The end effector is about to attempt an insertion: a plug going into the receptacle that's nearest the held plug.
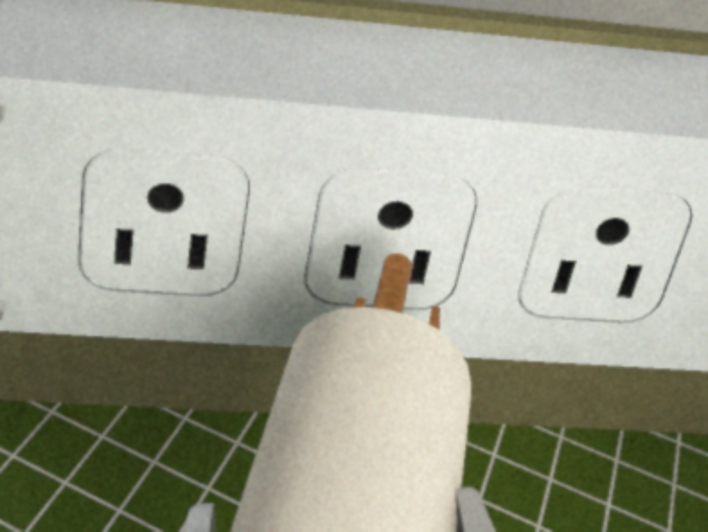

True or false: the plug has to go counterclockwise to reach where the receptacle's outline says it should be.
False.
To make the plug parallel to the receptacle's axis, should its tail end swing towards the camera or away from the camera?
away
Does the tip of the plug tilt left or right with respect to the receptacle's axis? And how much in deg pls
right, 16 degrees
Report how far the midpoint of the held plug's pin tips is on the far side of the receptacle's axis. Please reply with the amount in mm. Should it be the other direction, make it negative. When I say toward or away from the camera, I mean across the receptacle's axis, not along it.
1.2
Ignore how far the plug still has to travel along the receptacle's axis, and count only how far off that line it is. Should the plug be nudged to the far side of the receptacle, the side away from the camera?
No
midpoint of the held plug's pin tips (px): [398, 291]
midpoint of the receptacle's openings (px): [389, 242]
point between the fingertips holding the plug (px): [335, 515]
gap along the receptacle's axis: 11.0 mm
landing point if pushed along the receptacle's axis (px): [390, 247]
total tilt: 16 degrees
